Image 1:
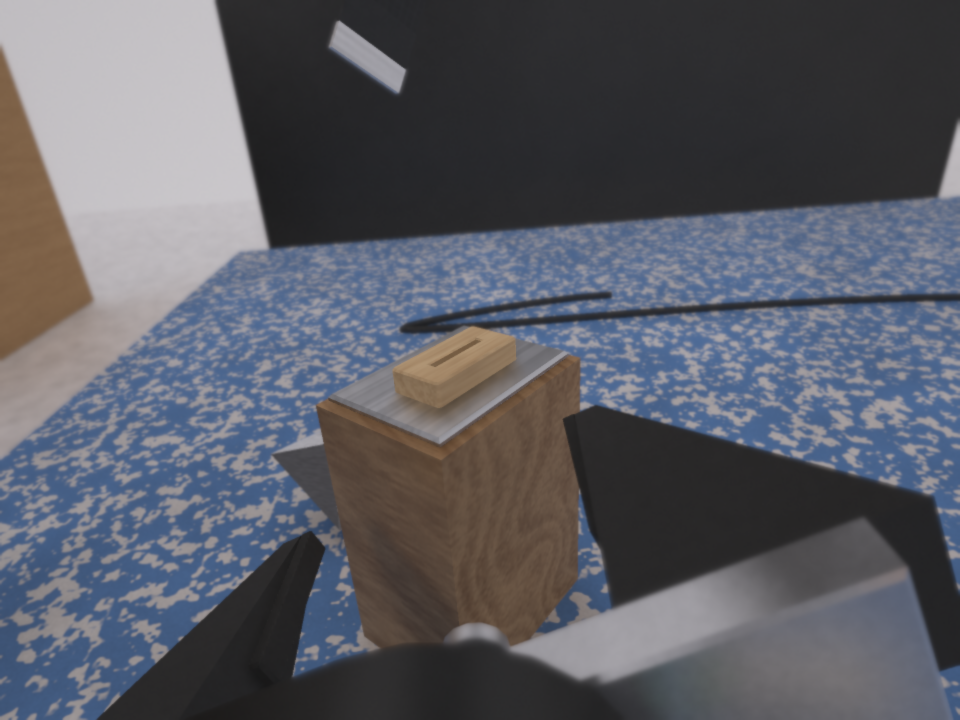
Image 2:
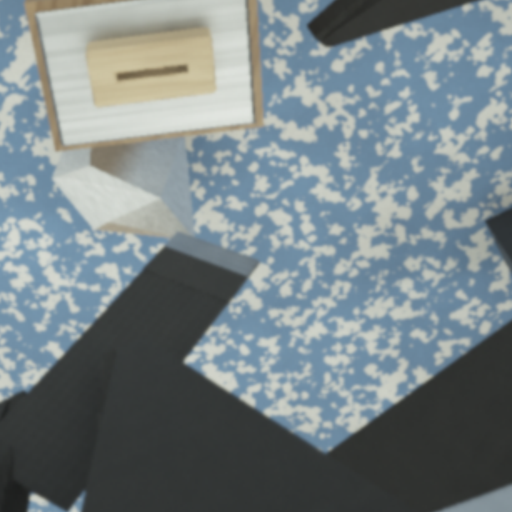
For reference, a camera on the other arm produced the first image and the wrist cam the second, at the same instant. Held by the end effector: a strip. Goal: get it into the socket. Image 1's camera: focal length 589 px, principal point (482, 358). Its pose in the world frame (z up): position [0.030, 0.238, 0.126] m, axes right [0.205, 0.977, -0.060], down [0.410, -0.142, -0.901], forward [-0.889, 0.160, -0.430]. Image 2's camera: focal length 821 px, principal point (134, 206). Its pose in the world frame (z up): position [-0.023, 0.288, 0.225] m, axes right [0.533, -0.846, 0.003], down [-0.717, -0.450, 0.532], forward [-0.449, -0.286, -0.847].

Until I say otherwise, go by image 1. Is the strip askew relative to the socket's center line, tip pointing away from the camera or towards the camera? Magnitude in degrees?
23 deg towards
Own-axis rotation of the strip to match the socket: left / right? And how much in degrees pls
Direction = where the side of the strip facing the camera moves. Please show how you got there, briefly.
Across its tip, its midline runs from (330, 47) to (397, 93)
Matched to the socket, that would run from (333, 46) to (393, 93)
So it's rolled about 8° left
Final answer: 8 deg right
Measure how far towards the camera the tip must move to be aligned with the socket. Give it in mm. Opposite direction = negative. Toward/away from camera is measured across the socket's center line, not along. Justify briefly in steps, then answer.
Image 1: tip at (365, 71), socket at (456, 351)
Image 2: tip at (217, 247), socket at (151, 73)
Let g be the gap along the axis, d the offset away from image 1's camera, and s the offset to the right in image 1
s ≈ -10.3 mm
In image 1 it looks 44.8 mm out along the axis: 0.91 g + 0.42 d + 0.02 s = 44.8
In image 2 it looks 8.1 mm across the axis (right is positive): -0.65 d - 0.76 s = 8.1
Solving: g = 49.7 mm, d = -0.4 mm
Final answer: -0.4
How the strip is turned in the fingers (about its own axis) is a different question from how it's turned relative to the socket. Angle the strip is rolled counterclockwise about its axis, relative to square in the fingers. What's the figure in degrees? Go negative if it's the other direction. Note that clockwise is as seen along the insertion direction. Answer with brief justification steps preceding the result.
Across its tip, its midline runs from (330, 47) to (397, 93)
Square in the fingers, that would run from (348, 47) to (380, 92)
So it's rolled about 32° clockwise
Final answer: -32
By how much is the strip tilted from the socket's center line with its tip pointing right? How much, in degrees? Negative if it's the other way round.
-23
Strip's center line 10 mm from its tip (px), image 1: (383, 10)
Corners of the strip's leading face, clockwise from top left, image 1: (328, 47), (331, 46), (399, 93), (395, 93)
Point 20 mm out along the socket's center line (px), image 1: (447, 250)
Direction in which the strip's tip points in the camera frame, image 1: [-0.29, 0.96, 0.00]
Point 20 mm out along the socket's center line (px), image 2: (154, 119)
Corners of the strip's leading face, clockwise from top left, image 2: (177, 231), (259, 260), (259, 264), (177, 235)
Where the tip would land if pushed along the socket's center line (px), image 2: (194, 101)
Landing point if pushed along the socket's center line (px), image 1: (403, 358)
